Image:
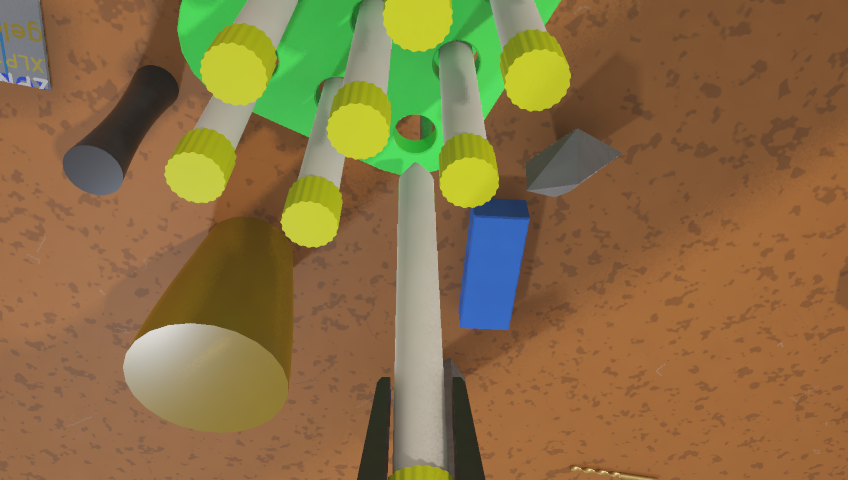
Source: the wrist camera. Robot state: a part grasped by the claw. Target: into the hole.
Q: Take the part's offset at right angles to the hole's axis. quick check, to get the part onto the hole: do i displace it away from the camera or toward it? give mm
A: toward the camera, 3.9 mm

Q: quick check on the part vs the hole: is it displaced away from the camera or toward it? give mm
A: away from the camera, 3.9 mm

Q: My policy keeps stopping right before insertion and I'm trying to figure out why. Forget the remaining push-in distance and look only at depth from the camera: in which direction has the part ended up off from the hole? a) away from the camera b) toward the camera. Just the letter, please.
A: a
